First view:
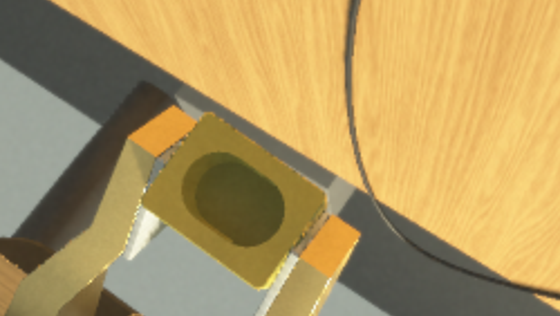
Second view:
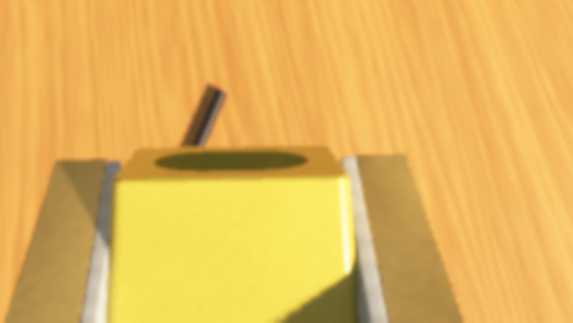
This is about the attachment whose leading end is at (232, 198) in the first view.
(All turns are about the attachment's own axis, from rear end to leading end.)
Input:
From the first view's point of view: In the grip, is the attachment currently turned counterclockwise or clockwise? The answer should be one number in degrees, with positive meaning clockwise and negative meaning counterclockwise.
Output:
+1
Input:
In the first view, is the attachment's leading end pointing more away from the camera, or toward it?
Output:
Toward
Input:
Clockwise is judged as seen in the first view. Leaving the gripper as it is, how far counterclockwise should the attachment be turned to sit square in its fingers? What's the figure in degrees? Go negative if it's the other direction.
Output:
+1
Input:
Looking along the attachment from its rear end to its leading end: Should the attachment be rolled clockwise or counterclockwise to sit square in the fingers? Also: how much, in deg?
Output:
Clockwise, 1 deg
